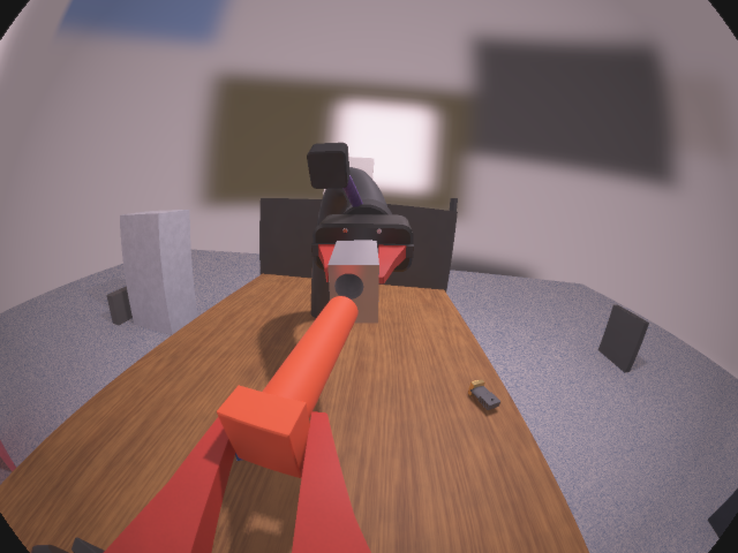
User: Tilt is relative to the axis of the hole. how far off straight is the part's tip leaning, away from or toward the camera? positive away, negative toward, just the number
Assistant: +3°
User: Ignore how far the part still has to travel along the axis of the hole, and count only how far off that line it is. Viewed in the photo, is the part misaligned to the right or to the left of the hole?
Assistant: Left
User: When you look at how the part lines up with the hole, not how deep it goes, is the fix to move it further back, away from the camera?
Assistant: No
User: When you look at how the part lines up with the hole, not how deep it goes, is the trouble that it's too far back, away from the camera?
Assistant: Yes
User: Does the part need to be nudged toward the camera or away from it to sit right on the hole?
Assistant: Toward it
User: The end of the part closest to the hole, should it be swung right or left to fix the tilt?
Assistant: It should be swung left.
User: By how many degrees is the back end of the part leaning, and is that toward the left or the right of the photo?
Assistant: 11°, toward the left.
